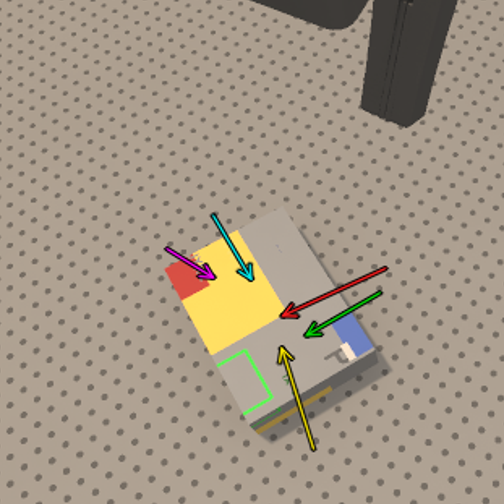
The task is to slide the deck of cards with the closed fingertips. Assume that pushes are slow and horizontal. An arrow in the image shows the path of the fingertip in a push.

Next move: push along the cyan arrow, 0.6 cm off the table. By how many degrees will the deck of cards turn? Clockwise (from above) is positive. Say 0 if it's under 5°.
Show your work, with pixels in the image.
The push goes from [213, 215] to [251, 278].
In the image, it goes mostly down.
The center of mass is at [270, 315].
The push's line passes through the center of mass.
Pushing down, through the center of mass, slides it with almost no turn.
Answer: 0
